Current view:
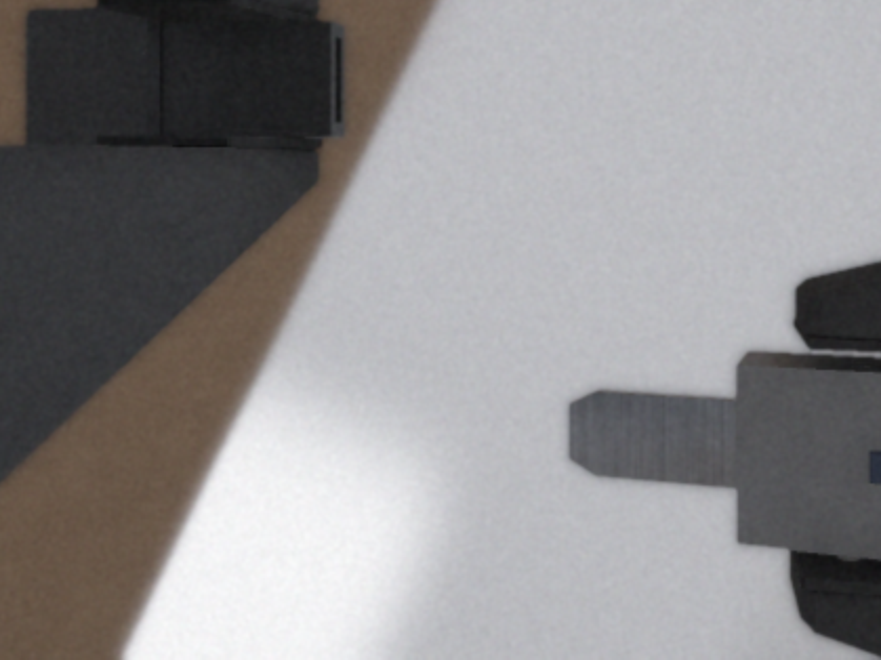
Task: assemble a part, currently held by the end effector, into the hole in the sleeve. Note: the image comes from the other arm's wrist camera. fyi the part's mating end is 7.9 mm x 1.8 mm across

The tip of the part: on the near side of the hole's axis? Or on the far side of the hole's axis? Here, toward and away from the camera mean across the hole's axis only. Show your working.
Tip at (569, 430), hole at (338, 80)
Gap along the axis ≈ 22.0 mm
Pushed straight in, it lands at (339, 421)
Its miss has a component of 9.2 px to the far side
Scale that way ≈ 3.15 px/mm
Offset = 9.2 / 3.15 = 2.9 mm
Answer: far side
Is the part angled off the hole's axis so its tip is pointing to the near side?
no
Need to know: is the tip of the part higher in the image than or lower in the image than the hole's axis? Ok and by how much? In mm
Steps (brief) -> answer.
Tip at (569, 430), hole at (338, 80)
Gap along the axis ≈ 22.0 mm
Pushed straight in, it lands at (339, 421)
Its miss has a component of 341.0 px toward the bottom of the picture
Scale that way ≈ 10.56 px/mm
Offset = 341.0 / 10.56 = 32.3 mm
Answer: 32.3 mm lower
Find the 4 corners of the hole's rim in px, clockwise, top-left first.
(335, 36), (342, 38), (342, 123), (335, 122)
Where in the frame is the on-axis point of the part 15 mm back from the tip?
(734, 442)
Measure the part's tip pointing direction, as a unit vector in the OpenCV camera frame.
[-0.95, 0.00, 0.32]
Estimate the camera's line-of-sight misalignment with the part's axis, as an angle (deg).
75
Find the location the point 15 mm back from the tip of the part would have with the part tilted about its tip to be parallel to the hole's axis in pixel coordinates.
(736, 436)
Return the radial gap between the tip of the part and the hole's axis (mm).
32.4
